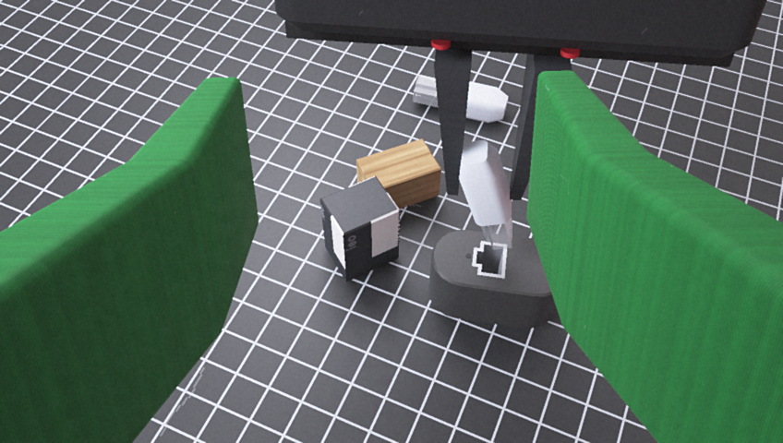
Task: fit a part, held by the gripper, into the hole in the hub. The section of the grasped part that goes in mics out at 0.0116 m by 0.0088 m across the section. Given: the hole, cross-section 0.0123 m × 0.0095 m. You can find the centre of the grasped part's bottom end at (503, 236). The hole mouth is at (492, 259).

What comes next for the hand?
Swing the part's top 20 degrees to the right, pivoting on its tip. Roll it 2 degrees clockwise, as seen from its top. Move the part 2 mm to the left and 3 mm toward the viewer. Then push it straight in.
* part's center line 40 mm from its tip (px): (476, 157)
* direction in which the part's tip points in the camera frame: [0.32, 0.62, 0.72]
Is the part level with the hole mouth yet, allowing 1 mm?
no
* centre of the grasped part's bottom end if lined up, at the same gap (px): (496, 241)
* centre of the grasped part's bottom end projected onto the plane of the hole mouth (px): (498, 254)
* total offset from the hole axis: 3 mm
